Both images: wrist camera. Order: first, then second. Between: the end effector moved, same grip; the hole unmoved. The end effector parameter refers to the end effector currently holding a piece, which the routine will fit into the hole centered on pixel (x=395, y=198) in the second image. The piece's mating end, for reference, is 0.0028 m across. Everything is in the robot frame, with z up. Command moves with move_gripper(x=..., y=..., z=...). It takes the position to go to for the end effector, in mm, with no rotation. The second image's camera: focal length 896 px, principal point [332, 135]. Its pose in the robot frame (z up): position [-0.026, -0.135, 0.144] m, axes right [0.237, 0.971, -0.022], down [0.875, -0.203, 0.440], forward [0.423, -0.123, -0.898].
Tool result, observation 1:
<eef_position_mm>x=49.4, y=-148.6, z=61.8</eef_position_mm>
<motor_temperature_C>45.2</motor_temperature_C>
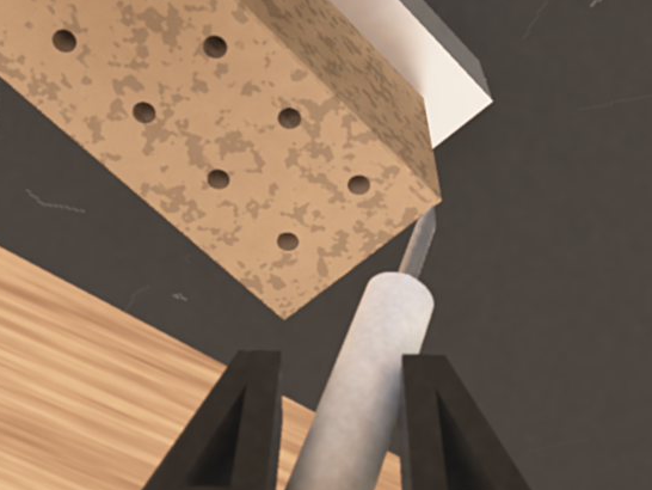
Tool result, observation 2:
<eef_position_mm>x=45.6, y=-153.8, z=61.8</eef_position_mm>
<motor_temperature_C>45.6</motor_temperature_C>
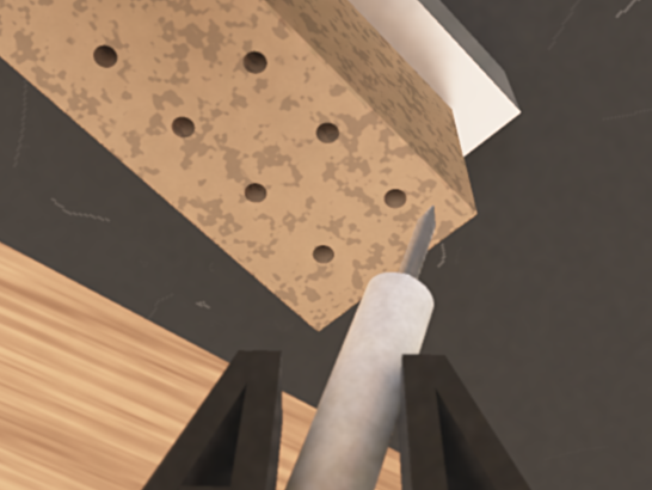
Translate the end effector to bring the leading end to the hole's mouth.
move_gripper(x=49.7, y=-159.9, z=50.4)
